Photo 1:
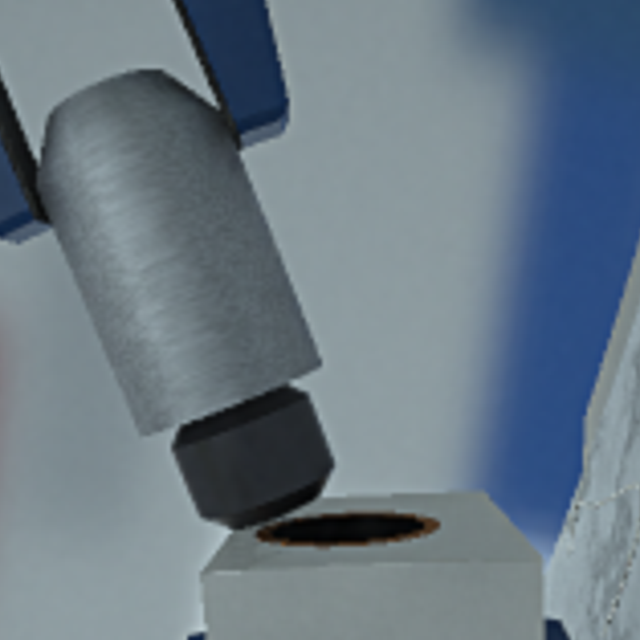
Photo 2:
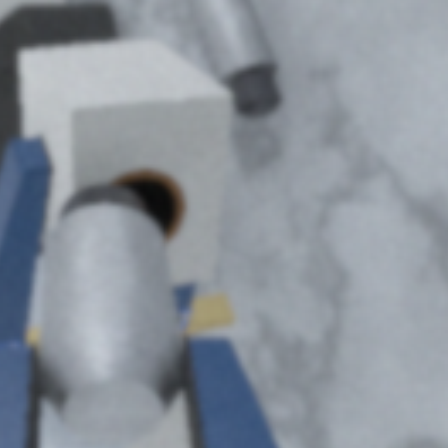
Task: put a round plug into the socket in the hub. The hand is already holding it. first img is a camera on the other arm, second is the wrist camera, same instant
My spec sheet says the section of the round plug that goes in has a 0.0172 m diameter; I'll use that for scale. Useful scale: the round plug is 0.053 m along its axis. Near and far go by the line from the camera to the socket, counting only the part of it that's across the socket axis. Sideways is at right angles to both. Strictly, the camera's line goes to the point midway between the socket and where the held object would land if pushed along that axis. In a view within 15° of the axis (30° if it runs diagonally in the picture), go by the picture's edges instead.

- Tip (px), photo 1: (274, 508)
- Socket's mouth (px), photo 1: (347, 528)
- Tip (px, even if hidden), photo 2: (102, 214)
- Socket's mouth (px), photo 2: (138, 215)
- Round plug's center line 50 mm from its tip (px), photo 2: (112, 399)
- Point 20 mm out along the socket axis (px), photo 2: (176, 266)
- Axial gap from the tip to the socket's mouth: 2.2 mm
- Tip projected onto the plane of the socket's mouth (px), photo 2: (98, 209)
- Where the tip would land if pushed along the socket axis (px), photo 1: (276, 527)

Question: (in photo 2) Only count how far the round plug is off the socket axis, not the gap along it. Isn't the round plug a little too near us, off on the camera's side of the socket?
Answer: Yes

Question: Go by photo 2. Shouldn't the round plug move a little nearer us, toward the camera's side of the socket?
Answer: No

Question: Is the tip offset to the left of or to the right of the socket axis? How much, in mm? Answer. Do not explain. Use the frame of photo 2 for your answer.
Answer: Left, 5.7 mm

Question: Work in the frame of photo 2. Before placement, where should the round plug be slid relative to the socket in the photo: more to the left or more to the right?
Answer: It should be slid more to the right.

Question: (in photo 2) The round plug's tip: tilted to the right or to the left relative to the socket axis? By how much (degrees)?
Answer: Right, 16°

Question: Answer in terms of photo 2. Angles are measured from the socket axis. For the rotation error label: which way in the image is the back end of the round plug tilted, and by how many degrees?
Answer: Left, 16°
